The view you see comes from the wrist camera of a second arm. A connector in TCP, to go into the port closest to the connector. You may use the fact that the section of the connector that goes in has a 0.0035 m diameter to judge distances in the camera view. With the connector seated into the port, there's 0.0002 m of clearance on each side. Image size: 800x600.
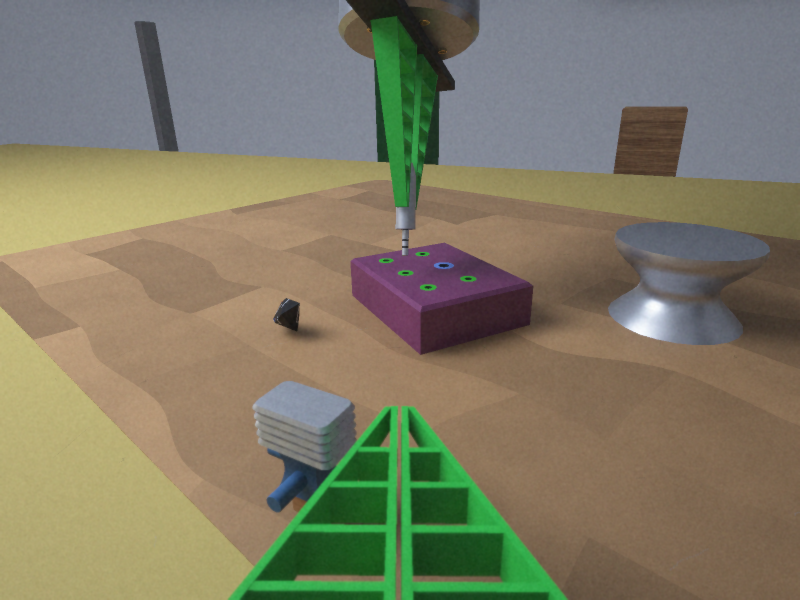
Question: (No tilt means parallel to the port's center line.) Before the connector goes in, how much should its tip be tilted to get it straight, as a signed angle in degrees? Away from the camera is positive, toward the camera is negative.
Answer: +20°
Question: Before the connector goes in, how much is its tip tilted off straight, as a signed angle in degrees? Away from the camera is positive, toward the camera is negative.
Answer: -20°
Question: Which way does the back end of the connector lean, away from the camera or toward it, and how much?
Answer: Away from the camera, 20 degrees.
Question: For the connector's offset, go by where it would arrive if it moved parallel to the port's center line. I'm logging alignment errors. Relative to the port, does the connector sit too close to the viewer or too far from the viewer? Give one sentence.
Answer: It sits too close to the viewer.
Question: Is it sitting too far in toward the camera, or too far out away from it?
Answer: Too far in toward the camera
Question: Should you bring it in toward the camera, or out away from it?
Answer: Out away from it
